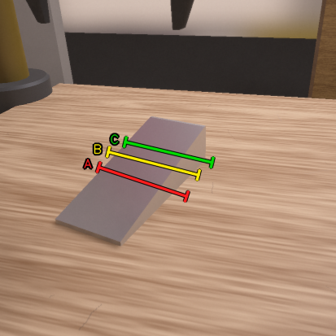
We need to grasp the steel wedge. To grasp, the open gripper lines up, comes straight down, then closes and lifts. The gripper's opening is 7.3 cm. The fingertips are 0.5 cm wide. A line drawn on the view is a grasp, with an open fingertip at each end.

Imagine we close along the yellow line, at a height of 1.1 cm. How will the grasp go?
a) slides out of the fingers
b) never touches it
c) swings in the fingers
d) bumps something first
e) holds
e
